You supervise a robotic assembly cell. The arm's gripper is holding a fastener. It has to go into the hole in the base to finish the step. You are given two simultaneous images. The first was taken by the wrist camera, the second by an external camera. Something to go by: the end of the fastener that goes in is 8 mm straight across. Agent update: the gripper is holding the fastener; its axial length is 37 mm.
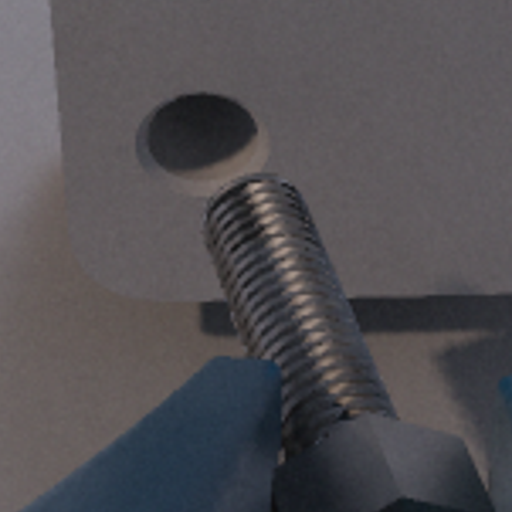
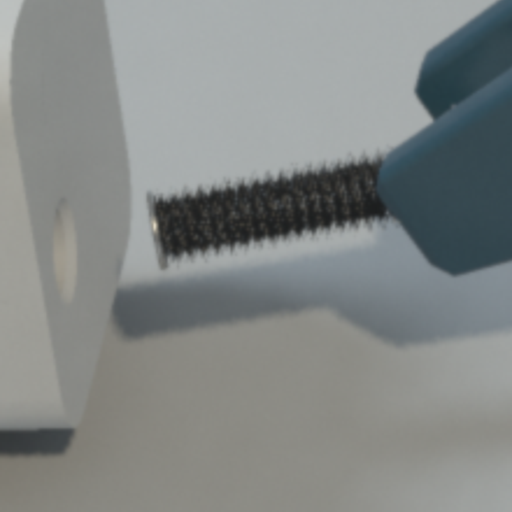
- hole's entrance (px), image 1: (202, 145)
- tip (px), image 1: (252, 213)
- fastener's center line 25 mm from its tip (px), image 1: (344, 448)
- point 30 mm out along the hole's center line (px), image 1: (207, 435)
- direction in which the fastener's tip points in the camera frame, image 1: [-0.30, -0.60, 0.75]
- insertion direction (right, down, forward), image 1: [-0.09, -0.65, 0.76]
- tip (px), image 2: (153, 230)
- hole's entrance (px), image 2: (65, 251)
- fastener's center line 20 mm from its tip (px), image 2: (365, 191)
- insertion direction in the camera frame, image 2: [-0.96, 0.03, 0.28]
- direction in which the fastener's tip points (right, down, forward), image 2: [-0.97, 0.18, 0.13]
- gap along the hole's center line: 7.8 mm
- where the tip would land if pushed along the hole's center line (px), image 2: (71, 233)
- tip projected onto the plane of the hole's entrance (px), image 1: (249, 147)
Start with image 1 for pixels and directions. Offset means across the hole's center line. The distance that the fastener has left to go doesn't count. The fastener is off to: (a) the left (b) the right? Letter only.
b
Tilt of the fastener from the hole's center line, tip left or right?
left
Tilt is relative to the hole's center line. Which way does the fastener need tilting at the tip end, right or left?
Right
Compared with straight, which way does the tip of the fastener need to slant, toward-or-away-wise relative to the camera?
Toward the camera
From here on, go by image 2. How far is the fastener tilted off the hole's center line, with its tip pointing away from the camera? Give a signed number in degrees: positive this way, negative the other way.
-9
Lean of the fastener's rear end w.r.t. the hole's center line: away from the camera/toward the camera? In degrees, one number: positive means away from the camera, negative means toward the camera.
9
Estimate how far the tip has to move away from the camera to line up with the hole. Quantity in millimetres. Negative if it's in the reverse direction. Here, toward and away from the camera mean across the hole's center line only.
-3.1
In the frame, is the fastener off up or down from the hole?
up
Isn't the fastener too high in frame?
Yes
